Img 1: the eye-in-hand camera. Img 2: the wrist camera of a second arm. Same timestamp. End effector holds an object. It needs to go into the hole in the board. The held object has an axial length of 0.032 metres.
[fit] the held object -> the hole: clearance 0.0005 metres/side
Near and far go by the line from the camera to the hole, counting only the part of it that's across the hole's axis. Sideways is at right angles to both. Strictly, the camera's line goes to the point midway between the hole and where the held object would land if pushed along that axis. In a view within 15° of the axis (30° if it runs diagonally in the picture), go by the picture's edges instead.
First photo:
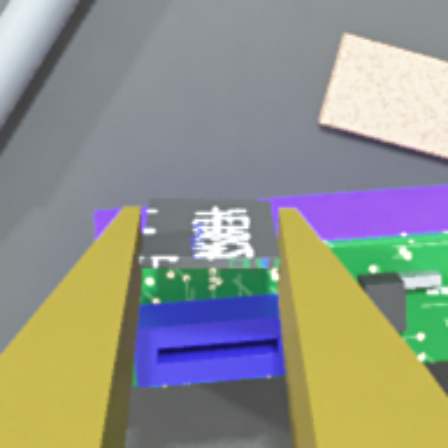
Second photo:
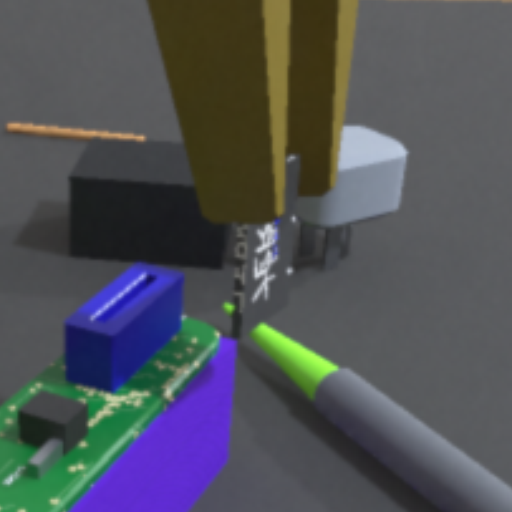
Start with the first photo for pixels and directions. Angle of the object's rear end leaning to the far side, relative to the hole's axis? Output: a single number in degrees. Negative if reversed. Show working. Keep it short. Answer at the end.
Leading end at (209, 203)
30 mm back along its center line: (209, 258)
If it were straight, that would be at (230, 247)
The difference has a component of 3.1 px to the far side
At about 5.7 px/mm, that's 3.1 / 5.7 = 0.5 mm
Its rear end leans asin(0.5 / 30) = 1° that way, so its leading end points to the near side
Answer: 1
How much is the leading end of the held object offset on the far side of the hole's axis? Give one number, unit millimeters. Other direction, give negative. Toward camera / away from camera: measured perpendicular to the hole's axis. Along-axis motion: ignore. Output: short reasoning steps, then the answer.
The first photo: leading end at (209, 203), hole at (219, 351)
The second photo: leading end at (260, 321), hole at (126, 296)
Let g be the gap along the axis, d the offset away from the first photo's camera, and s the offset to the right in the first photo
s ≈ 8.7 mm
In the first photo it looks -26.8 mm out along the axis: 0.38 g + 0.92 d - 0.04 s = -26.8
In the second photo it looks -4.6 mm out along the axis: 0.9 g + 0.07 d - 0.44 s = -4.6
Solving: g = 1.4 mm, d = -29.3 mm
Answer: -29.3
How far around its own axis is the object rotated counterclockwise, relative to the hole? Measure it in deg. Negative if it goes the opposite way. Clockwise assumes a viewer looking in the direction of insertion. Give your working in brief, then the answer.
Across its leading end, its midline runs from (149, 203) to (270, 204)
Matched to the hole, that would run from (149, 206) to (270, 201)
So it's rolled about 3° clockwise
Answer: -3
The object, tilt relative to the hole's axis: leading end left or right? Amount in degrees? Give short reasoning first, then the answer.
Leading end at (209, 203)
30 mm back along its center line: (209, 258)
If it were straight, that would be at (230, 247)
The difference has a component of 23.2 px left
At about 5.83 px/mm, that's 23.2 / 5.83 = 4.0 mm
Its rear end leans asin(4.0 / 30) = 8° that way, so its leading end points right
Answer: 8° right
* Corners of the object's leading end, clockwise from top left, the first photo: (149, 198), (270, 199), (270, 209), (149, 208)
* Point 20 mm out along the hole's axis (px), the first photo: (232, 393)
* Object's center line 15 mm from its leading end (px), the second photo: (265, 250)
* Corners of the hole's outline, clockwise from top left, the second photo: (91, 318), (146, 273), (158, 276), (104, 321)
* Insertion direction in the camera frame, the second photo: [-0.02, 0.85, 0.52]
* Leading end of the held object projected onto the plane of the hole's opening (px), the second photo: (260, 328)
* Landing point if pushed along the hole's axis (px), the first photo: (209, 201)
